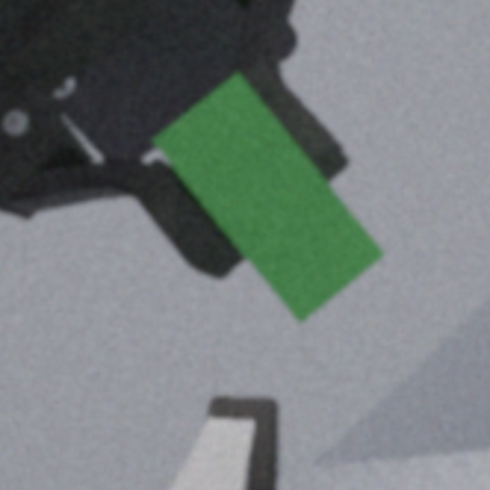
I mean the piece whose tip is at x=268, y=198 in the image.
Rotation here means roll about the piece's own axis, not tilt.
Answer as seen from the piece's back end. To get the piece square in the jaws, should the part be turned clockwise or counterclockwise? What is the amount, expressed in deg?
Clockwise, 3.5°
